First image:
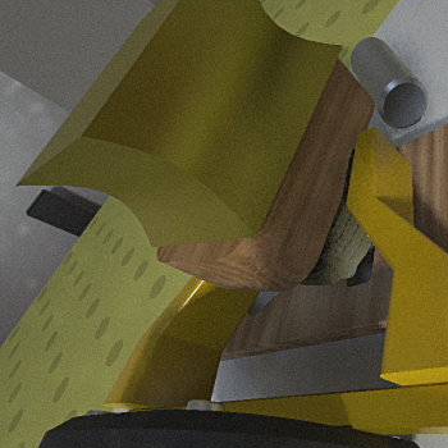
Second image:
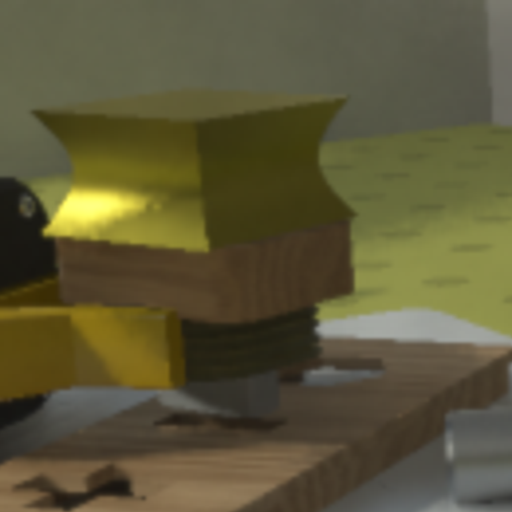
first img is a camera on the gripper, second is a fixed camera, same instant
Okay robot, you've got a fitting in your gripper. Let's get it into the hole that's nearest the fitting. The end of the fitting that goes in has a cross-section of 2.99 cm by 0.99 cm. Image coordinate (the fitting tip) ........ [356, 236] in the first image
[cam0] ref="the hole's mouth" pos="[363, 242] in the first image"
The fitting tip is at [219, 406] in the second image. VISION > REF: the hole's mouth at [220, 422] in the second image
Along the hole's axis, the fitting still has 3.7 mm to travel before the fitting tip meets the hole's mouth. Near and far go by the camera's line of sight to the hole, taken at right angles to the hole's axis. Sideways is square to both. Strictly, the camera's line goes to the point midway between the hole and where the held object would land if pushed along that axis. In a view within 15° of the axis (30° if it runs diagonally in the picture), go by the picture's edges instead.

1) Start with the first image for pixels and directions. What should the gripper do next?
Roll the fitting 14° anticlockwise, as seen from its tail end. Then slide it straight in.
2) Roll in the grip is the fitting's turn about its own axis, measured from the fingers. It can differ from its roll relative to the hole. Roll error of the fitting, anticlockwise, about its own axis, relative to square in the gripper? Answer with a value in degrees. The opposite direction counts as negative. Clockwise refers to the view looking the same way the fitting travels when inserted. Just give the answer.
-14
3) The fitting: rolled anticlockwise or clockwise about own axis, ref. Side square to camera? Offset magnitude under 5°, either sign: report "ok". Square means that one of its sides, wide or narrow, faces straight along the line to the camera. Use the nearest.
anticlockwise
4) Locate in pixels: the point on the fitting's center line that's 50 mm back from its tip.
[212, 129]
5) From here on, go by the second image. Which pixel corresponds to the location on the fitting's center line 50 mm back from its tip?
[200, 190]
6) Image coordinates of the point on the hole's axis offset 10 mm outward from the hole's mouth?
[216, 380]
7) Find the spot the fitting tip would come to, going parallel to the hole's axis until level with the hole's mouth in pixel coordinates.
[221, 422]
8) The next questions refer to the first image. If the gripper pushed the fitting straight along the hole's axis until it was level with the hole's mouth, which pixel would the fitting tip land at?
[363, 242]
